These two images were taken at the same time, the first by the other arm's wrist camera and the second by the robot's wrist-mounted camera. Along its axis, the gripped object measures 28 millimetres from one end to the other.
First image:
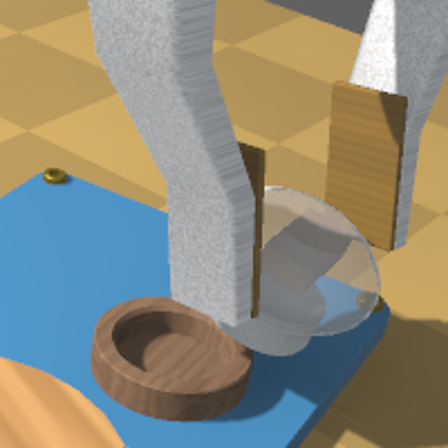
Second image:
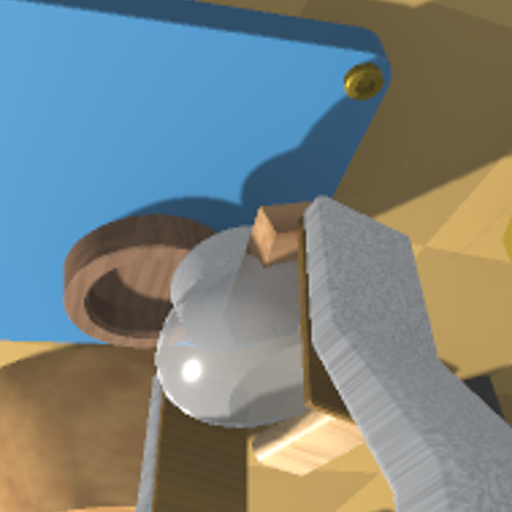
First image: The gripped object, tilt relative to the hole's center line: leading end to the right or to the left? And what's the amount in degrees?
left, 14.8°
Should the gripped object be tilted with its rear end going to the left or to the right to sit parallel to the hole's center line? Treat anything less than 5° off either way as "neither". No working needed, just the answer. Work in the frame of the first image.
left
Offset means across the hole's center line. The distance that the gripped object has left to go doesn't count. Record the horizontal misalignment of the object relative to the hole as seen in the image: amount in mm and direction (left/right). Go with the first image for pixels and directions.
16 mm right
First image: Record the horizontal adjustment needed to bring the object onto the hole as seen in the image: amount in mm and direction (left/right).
16 mm left
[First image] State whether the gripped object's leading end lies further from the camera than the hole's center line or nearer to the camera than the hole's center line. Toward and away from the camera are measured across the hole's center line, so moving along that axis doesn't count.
further
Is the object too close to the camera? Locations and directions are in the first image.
No.
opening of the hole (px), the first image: (173, 341)
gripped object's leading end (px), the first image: (254, 319)
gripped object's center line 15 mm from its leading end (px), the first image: (284, 267)
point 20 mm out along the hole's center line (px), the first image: (187, 264)
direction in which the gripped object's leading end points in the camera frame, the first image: [-0.34, 0.79, 0.51]
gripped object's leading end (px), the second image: (229, 271)
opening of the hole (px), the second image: (152, 301)
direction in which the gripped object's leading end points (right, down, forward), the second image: [-0.40, -0.72, 0.57]
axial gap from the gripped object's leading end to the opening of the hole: 3 mm
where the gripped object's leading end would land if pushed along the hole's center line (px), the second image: (227, 258)
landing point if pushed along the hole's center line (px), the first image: (252, 331)
